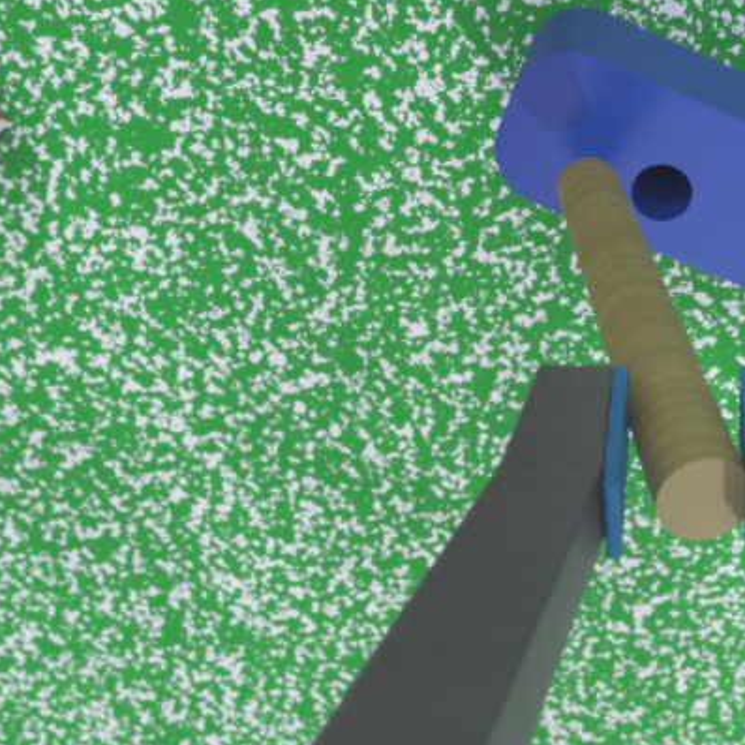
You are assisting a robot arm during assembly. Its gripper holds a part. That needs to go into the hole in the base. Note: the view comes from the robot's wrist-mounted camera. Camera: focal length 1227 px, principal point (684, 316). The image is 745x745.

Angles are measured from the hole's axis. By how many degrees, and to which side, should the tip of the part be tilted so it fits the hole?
12° to the right

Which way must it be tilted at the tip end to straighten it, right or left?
right

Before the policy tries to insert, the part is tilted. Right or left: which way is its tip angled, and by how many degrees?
Left, 12 degrees

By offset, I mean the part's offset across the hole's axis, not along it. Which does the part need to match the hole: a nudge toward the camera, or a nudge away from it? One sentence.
It needs a nudge away from the camera.

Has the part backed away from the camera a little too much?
No

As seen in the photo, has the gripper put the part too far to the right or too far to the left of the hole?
It has put it too far to the left.

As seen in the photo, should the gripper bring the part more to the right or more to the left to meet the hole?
It should bring it more to the right.
